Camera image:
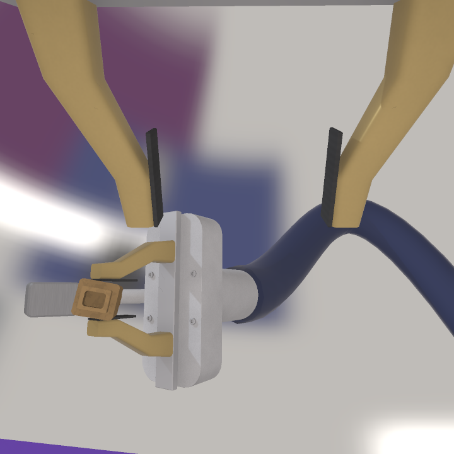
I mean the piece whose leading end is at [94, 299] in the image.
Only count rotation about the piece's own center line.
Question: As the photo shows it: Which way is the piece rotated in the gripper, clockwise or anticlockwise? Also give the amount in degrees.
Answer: Clockwise, 10.6 deg
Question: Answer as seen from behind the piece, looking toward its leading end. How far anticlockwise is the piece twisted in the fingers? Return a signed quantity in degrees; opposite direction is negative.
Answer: +10.6
